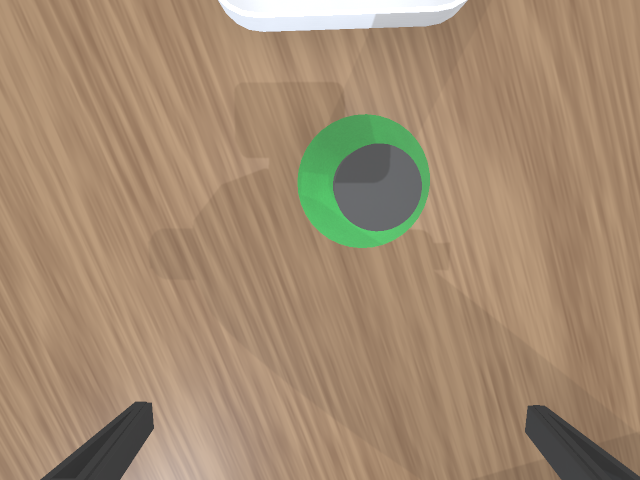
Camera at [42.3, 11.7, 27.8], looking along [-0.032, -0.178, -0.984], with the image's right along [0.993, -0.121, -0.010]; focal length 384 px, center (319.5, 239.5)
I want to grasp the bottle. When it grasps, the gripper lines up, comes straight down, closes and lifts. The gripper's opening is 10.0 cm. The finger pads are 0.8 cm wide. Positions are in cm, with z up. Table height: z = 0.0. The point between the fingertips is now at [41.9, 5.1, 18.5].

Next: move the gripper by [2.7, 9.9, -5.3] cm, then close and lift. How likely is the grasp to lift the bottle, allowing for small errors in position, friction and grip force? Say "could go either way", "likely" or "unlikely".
unlikely

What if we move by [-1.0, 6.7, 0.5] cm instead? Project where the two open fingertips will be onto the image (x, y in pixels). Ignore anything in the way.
[39, 168] and [483, 170]

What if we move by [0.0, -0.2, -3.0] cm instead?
[192, 364] and [480, 366]
